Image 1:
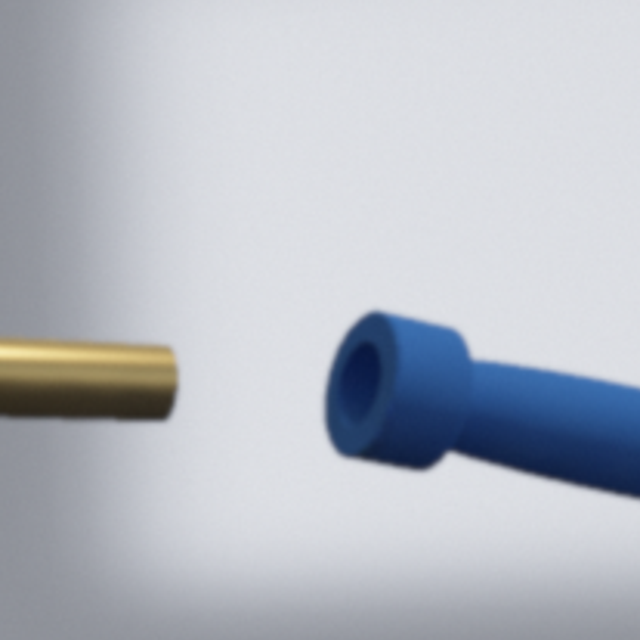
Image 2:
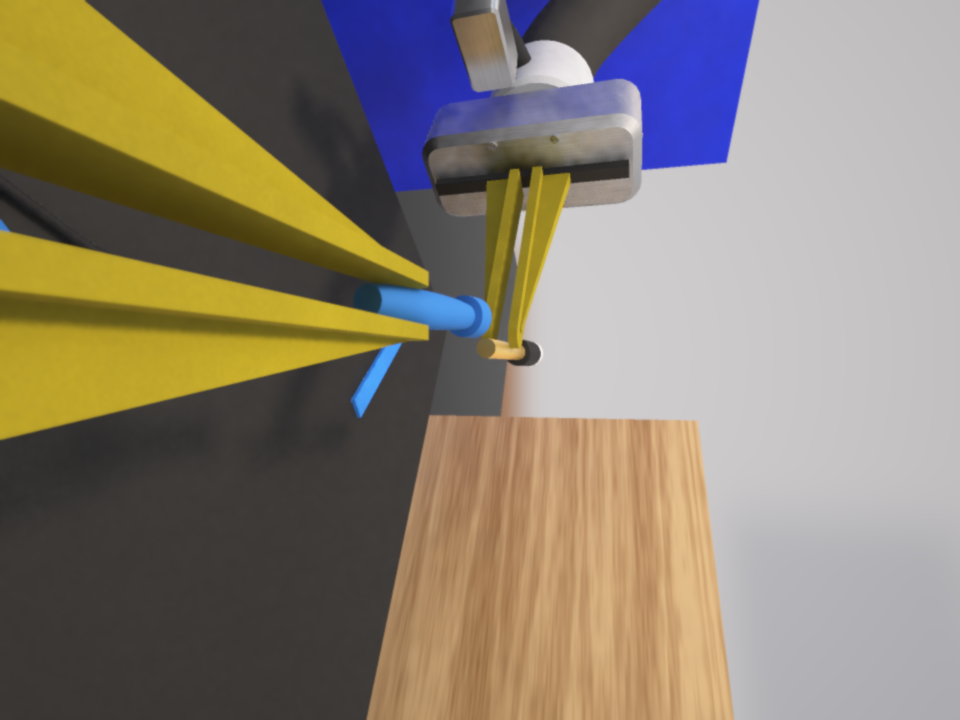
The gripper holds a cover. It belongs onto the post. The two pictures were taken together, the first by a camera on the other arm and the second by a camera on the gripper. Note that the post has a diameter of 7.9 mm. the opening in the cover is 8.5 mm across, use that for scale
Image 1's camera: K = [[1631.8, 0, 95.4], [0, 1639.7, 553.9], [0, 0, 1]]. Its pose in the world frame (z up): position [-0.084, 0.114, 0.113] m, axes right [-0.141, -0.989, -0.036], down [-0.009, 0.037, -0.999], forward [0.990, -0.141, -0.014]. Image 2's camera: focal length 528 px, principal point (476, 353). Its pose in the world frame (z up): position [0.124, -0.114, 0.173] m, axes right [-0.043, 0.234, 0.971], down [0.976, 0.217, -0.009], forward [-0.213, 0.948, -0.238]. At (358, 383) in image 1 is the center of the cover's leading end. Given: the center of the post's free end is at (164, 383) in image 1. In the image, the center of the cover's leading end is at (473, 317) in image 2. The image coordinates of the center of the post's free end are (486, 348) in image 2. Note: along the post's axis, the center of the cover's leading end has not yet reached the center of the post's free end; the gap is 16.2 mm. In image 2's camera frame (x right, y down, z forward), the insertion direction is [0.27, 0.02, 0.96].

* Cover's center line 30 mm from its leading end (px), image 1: (610, 437)
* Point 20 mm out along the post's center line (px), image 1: (342, 390)
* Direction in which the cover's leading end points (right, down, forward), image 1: [-0.93, -0.15, -0.34]
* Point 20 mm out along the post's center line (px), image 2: (471, 346)
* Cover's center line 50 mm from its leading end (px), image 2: (397, 305)
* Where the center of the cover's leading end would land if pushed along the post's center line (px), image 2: (484, 321)
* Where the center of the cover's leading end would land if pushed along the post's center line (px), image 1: (205, 378)

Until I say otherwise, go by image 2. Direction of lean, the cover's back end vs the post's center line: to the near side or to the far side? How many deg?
Far side, 8.2°

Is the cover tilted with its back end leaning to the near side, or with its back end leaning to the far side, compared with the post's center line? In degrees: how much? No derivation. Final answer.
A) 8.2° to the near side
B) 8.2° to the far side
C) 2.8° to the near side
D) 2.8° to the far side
B

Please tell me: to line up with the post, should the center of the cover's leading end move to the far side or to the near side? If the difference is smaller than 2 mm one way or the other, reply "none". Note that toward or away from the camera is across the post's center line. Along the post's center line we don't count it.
Near side

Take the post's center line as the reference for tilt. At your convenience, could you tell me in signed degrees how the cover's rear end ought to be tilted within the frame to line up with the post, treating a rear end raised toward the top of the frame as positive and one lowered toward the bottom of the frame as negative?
+2.8°

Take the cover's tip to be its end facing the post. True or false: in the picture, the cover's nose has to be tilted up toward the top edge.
False

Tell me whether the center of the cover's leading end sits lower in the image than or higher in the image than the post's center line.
Higher

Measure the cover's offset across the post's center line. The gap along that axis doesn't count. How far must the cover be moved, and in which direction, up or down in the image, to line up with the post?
10.2 mm down

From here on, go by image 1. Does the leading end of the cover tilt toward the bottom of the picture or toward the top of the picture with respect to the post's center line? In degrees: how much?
Up, 8.7°

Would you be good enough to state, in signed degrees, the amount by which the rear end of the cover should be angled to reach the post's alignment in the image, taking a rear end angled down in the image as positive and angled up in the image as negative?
-8.7°
